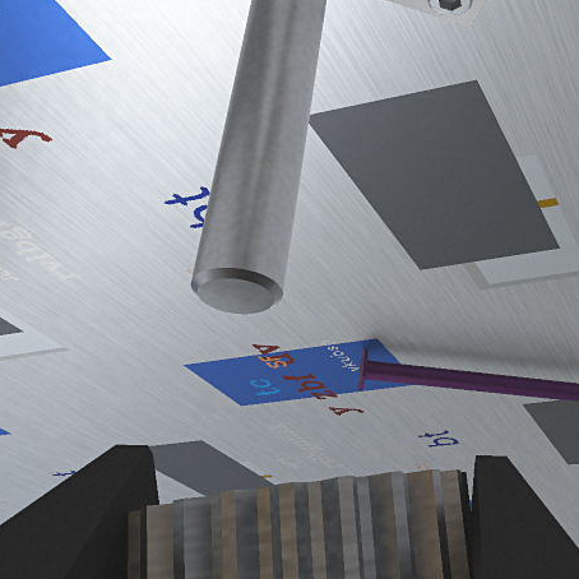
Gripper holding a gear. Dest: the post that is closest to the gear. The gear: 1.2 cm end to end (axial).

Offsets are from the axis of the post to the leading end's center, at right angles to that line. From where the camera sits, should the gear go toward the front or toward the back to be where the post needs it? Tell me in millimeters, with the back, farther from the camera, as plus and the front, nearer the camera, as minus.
-6.4 mm

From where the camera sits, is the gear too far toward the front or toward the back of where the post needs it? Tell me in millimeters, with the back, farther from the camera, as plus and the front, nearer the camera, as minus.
+6.4 mm

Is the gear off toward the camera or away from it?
away

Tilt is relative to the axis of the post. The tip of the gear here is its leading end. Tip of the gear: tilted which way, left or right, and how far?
11° to the left

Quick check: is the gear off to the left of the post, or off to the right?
It's off to the right.

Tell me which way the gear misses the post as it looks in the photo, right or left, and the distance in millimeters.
Right, 8.0 millimeters

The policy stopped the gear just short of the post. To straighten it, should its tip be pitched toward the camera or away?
Its tip should be pitched away from the camera.

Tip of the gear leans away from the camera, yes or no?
No

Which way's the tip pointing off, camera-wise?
Toward the camera.
